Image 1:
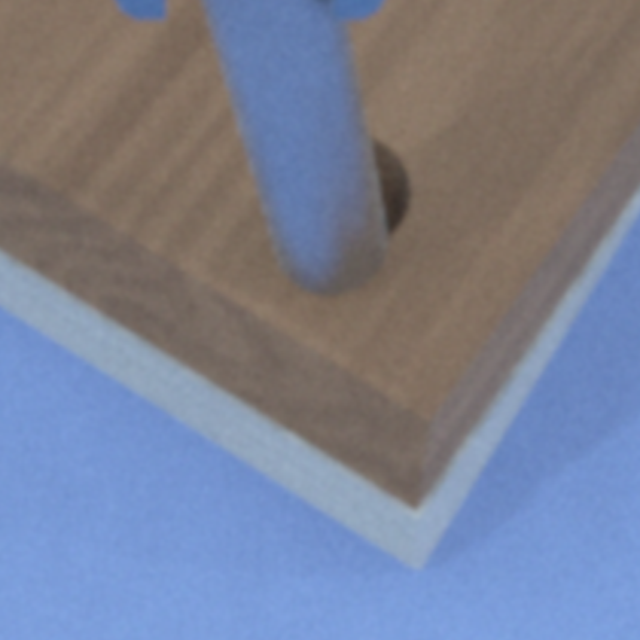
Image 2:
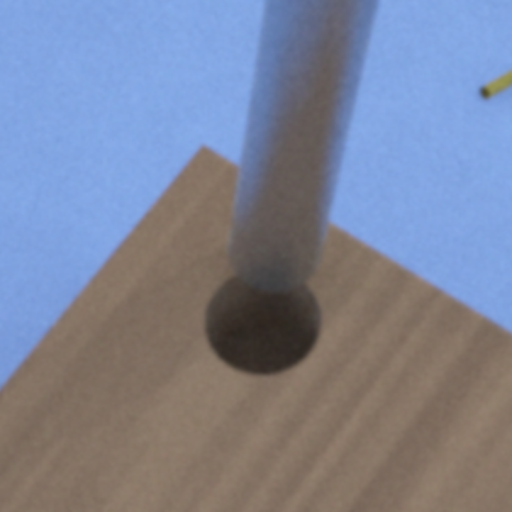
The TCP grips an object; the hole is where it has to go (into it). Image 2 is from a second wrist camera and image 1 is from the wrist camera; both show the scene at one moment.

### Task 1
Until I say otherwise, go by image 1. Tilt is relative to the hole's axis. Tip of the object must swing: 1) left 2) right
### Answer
1

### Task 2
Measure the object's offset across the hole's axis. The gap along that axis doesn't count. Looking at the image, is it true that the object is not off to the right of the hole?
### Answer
Yes

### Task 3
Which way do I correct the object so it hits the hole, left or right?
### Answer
right

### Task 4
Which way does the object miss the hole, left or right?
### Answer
left

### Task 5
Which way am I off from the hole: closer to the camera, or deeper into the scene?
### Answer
Closer to the camera.

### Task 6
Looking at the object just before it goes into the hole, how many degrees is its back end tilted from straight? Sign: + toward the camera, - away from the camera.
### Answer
+4°

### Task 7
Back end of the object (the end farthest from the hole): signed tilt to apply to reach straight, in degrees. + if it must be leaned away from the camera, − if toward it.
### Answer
4°
